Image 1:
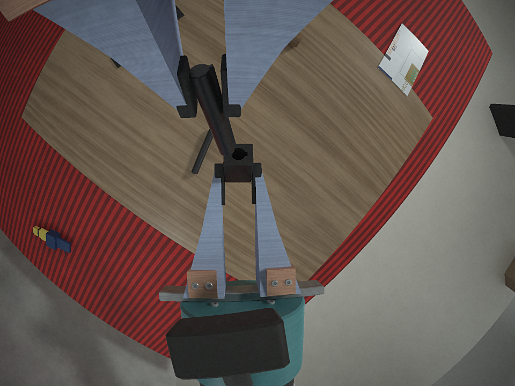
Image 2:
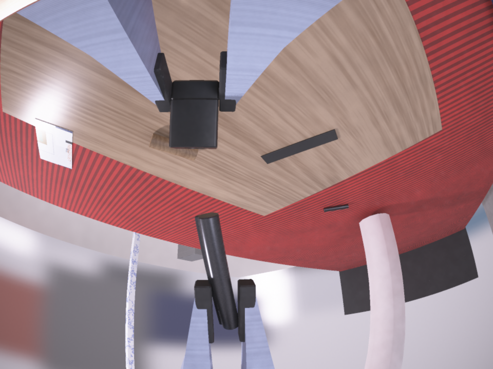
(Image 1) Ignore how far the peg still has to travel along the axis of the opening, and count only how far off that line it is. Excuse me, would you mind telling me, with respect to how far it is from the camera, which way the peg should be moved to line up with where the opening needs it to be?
Farther from the camera
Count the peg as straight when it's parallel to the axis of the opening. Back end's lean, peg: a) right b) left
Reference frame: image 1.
b
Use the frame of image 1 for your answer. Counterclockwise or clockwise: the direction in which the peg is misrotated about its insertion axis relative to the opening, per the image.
counterclockwise
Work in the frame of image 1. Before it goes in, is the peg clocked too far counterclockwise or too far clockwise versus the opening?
counterclockwise
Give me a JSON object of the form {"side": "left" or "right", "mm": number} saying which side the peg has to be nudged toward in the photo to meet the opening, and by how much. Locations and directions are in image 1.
{"side": "right", "mm": 5.8}
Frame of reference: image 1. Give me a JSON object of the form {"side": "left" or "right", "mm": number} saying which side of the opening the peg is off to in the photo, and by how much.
{"side": "left", "mm": 5.8}
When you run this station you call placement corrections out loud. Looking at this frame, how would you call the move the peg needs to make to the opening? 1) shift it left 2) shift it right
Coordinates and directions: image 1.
2
